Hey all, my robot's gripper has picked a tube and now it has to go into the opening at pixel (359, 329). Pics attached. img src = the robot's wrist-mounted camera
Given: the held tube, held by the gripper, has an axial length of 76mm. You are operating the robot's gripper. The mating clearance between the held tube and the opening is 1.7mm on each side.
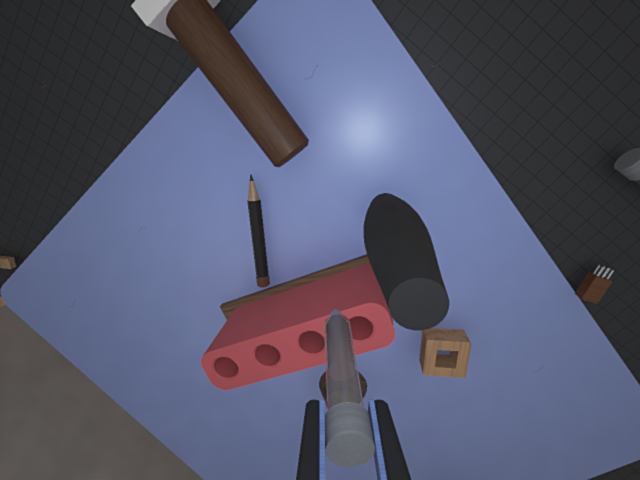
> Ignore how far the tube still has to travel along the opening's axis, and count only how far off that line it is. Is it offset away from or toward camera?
Toward
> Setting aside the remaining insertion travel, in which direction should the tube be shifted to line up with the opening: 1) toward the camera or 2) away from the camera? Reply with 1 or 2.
2
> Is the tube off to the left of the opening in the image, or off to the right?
It's off to the left.
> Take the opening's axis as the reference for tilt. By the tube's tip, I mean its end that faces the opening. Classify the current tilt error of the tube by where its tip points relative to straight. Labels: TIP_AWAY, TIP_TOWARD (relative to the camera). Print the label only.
TIP_TOWARD
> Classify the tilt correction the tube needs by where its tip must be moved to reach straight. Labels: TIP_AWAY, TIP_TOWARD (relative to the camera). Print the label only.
TIP_AWAY
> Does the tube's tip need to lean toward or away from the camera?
It needs to lean away from the camera.
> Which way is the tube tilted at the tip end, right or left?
Left
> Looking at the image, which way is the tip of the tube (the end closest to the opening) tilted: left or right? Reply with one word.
left
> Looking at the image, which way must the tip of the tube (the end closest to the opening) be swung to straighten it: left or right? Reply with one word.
right
